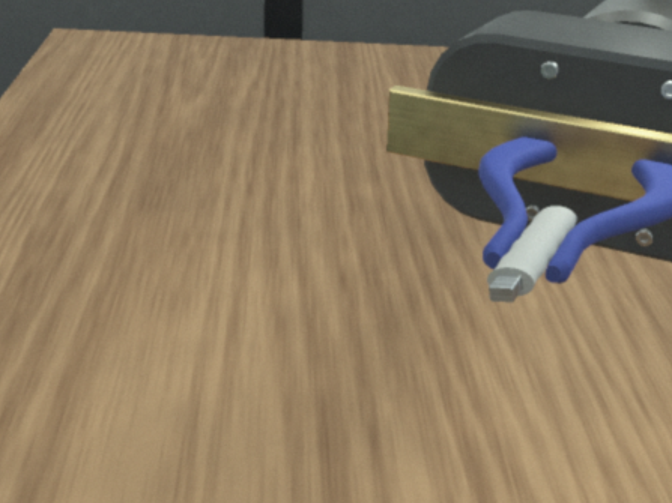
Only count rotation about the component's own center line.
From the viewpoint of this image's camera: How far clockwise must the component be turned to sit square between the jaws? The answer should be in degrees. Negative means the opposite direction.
12
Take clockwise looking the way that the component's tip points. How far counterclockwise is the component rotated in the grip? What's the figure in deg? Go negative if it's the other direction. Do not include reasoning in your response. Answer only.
-12
